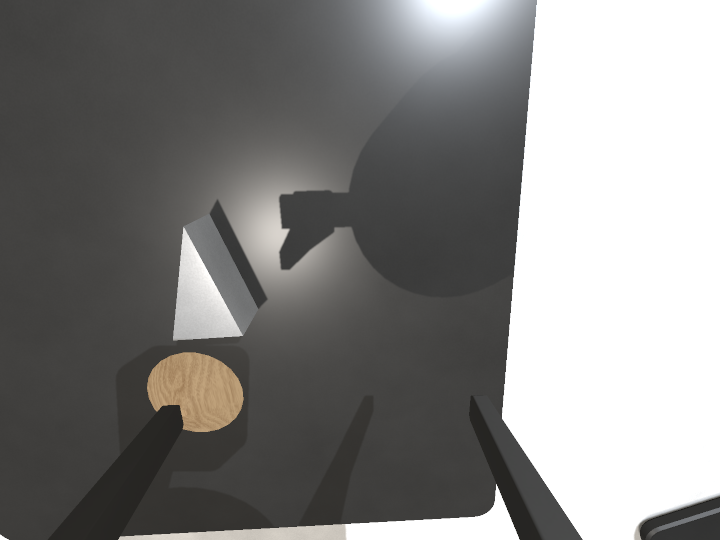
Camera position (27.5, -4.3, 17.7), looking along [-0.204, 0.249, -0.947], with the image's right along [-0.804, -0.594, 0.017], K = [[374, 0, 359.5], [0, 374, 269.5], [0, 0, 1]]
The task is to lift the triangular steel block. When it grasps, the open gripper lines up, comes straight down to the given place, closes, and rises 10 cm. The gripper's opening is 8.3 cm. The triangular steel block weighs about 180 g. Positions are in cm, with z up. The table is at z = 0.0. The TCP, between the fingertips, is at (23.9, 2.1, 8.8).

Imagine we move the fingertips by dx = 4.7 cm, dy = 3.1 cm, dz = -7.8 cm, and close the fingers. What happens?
It's held firmly, and lifts cleanly.
